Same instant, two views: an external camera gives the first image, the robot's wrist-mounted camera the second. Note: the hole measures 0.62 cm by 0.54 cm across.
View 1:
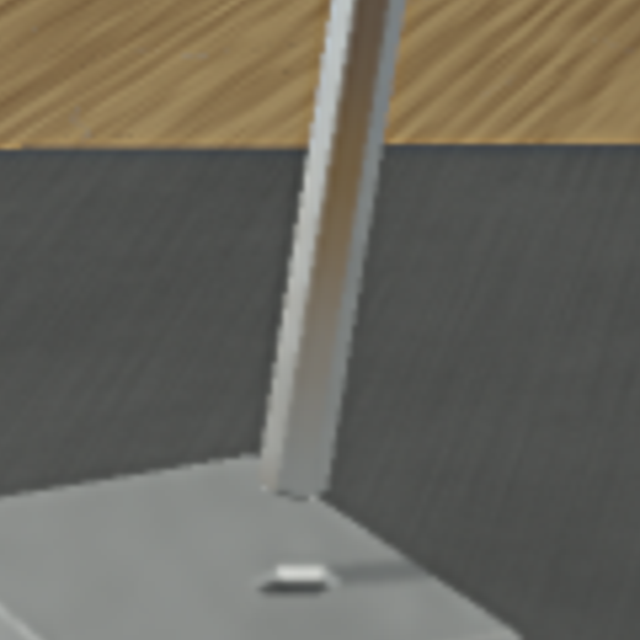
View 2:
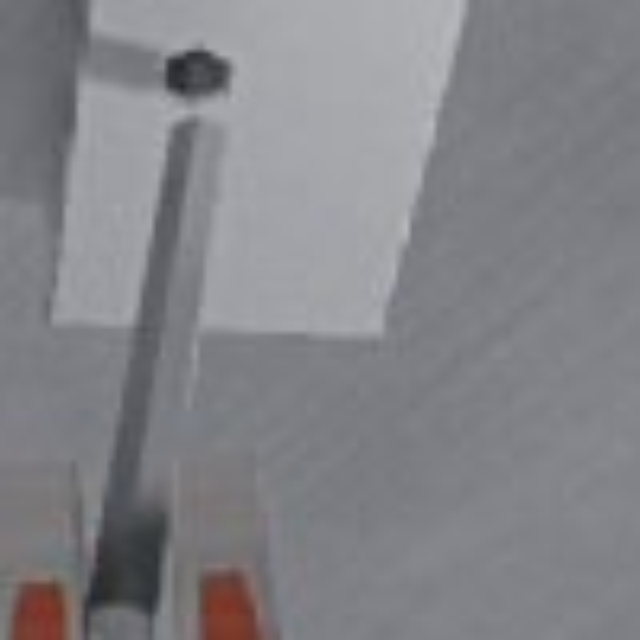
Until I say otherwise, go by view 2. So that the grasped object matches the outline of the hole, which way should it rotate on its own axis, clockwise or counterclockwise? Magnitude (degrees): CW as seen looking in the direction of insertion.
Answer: Hard to tell from this view: probably between 13° clockwise and 17° counterclockwise. A closer look or another angle would help.
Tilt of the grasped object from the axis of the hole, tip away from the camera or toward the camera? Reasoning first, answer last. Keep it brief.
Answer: Tip at (199, 137)
50 mm back along its center line: (131, 554)
If it were straight, that would be at (241, 604)
The difference has a component of 49.3 px toward the camera
At about 8.38 px/mm, that's 49.3 / 8.38 = 5.9 mm
Its tail end leans asin(5.9 / 50) = 7° that way, so its tip points away from the camera
Final answer: away
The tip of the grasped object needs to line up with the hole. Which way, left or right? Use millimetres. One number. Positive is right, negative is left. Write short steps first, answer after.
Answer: Tip at (199, 137), hole at (194, 78)
Gap along the axis ≈ 7.7 mm
Pushed straight in, it lands at (194, 78)
Its miss has a component of 0.3 px left
Scale that way ≈ 11.24 px/mm
Offset = 0.3 / 11.24 = 0.0 mm
Final answer: 0.0
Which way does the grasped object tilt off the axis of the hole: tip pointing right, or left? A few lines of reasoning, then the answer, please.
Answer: Tip at (199, 137)
50 mm back along its center line: (131, 554)
If it were straight, that would be at (241, 604)
The difference has a component of 104.1 px left
At about 13.98 px/mm, that's 104.1 / 13.98 = 7.4 mm
Its tail end leans asin(7.4 / 50) = 9° that way, so its tip points right
Final answer: right
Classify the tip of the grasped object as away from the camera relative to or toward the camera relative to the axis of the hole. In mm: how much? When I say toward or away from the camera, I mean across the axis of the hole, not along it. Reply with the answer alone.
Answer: 0.0 mm
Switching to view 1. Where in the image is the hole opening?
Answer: (295, 581)
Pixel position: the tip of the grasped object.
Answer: (291, 488)
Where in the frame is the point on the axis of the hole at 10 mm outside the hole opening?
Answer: (289, 461)
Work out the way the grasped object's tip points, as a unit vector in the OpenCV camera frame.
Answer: [-0.13, 0.93, 0.35]
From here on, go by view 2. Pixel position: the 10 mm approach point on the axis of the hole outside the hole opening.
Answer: (201, 155)
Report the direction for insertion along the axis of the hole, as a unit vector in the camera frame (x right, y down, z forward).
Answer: [-0.08, -0.73, 0.68]
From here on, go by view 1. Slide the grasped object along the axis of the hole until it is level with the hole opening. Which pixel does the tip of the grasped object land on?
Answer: (295, 581)
